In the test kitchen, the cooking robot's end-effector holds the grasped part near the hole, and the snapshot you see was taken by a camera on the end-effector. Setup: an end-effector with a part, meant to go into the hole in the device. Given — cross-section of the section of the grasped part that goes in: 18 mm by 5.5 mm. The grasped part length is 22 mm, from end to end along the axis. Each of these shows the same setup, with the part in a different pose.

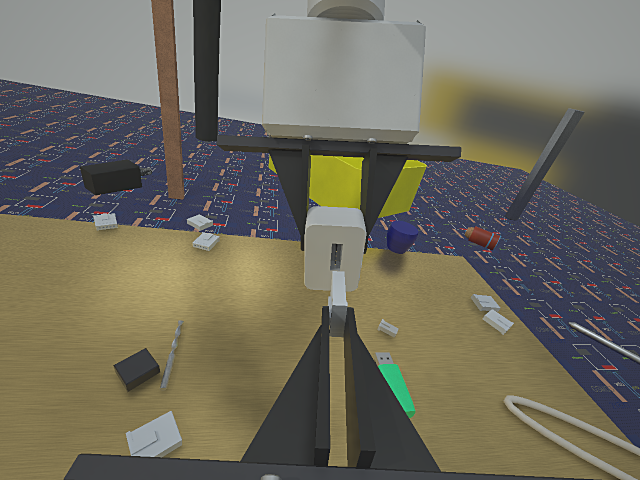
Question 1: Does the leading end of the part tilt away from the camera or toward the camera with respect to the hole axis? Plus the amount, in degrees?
0.0°

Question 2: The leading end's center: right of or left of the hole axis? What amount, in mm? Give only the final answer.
0.0 mm

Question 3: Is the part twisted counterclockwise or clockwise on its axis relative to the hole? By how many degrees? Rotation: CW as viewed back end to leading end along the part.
0.0°

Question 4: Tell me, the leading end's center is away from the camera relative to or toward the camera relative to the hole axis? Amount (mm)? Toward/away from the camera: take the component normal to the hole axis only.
0.0 mm

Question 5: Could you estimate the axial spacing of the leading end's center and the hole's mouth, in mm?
21.7

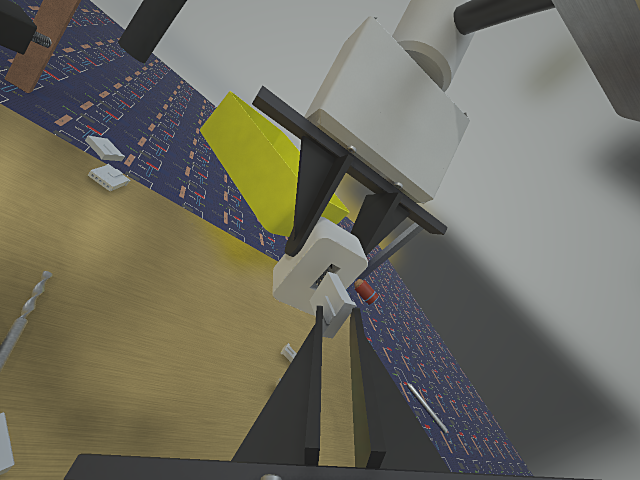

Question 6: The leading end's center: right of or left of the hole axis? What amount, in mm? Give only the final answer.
1.7 mm left

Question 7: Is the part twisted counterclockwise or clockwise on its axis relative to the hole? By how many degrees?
6.8° counterclockwise

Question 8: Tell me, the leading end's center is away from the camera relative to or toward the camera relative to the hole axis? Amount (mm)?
1.0 mm toward

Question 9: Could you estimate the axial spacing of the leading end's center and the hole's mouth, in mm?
7.2
